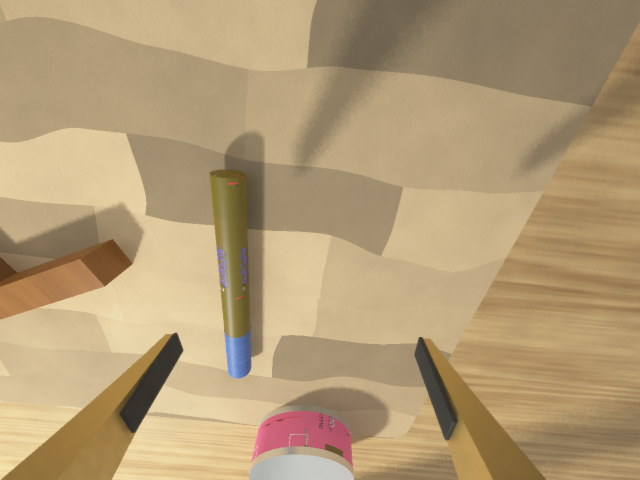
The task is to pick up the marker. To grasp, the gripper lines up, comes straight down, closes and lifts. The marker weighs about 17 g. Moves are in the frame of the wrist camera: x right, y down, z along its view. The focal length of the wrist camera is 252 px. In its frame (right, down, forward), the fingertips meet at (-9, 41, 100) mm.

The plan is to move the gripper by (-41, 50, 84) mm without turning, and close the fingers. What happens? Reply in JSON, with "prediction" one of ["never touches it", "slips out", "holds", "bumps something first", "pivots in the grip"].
{"prediction": "holds"}

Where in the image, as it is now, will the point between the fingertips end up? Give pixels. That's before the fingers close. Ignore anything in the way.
(252, 364)

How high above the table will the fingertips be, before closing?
6 mm

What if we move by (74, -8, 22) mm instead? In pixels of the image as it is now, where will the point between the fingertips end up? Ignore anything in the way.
(455, 307)

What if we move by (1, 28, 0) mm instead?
(299, 415)
